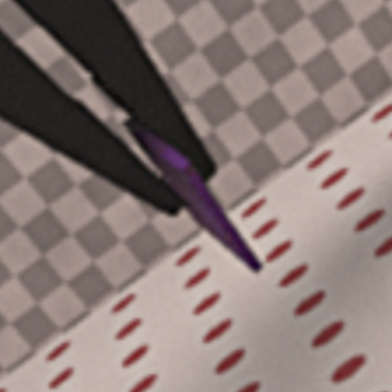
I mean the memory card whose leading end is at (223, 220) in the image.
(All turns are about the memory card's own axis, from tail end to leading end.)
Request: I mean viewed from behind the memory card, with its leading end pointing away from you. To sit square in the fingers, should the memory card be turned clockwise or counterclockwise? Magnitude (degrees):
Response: Clockwise, 9°

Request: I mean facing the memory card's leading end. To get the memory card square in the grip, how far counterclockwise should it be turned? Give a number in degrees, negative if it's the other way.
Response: 9

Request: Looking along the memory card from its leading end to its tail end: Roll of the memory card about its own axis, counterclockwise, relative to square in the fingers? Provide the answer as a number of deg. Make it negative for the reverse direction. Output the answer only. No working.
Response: -9
